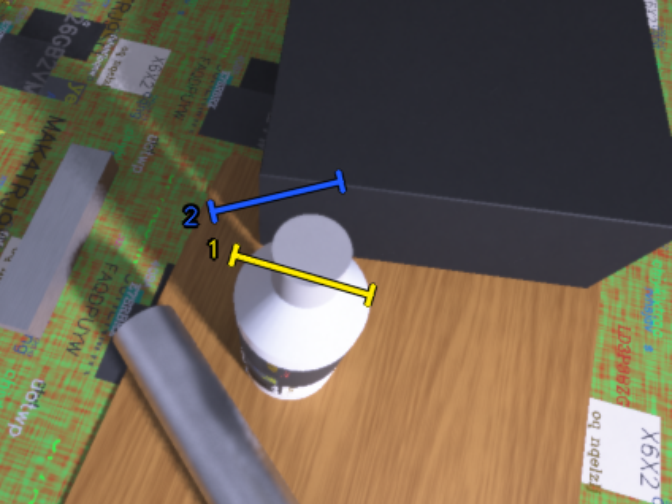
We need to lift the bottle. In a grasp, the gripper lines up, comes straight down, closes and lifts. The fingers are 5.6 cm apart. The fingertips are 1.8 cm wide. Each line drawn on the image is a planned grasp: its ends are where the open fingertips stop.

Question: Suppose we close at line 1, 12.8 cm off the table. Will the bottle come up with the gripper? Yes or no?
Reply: Yes
